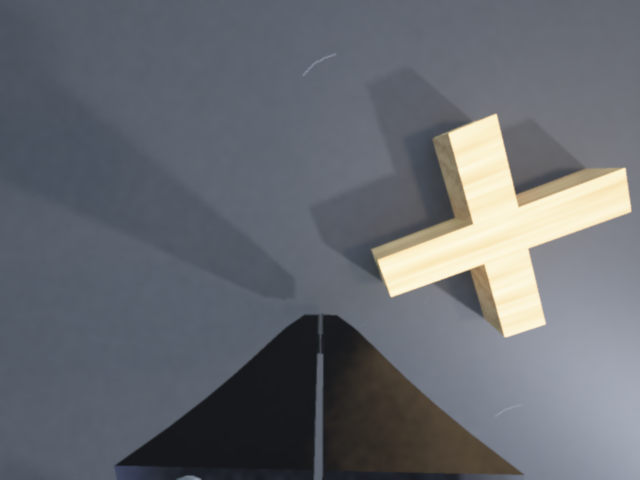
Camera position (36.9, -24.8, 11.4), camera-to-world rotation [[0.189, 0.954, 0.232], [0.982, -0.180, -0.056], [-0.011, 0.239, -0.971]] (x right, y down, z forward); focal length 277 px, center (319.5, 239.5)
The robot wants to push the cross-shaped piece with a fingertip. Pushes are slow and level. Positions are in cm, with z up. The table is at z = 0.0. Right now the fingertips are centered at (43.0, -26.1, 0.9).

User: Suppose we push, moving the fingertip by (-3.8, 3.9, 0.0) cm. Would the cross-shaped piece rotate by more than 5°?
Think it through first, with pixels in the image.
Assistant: The push goes from (320, 322) to (402, 218).
In the image, it goes mostly up.
The center of mass is at (489, 232).
The push's line passes left of the center of mass.
Pushing up, left of the center of mass, turns it clockwise.
Answer: Yes.
